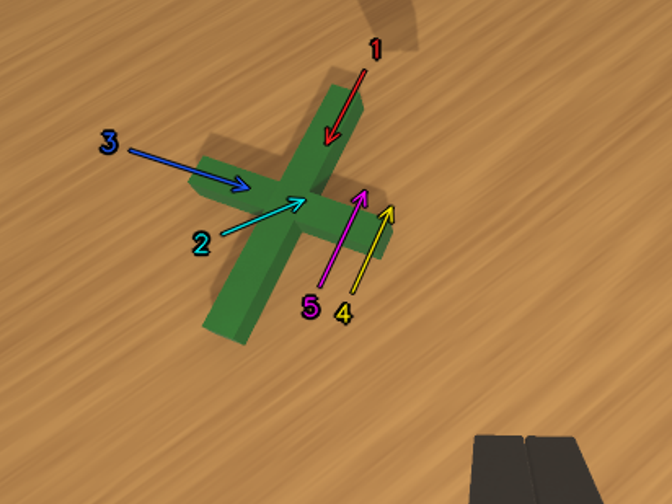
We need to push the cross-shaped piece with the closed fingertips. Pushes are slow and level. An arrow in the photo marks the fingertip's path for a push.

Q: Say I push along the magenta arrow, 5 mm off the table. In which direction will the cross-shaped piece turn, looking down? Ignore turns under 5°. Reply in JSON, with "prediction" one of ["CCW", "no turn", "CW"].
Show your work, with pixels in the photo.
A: The push goes from (319, 286) to (364, 191).
In the photo, it goes mostly up.
The center of mass is at (291, 207).
The push's line passes right of the center of mass.
Pushing up, right of the center of mass, turns it counterclockwise.
Answer: {"prediction": "CCW"}
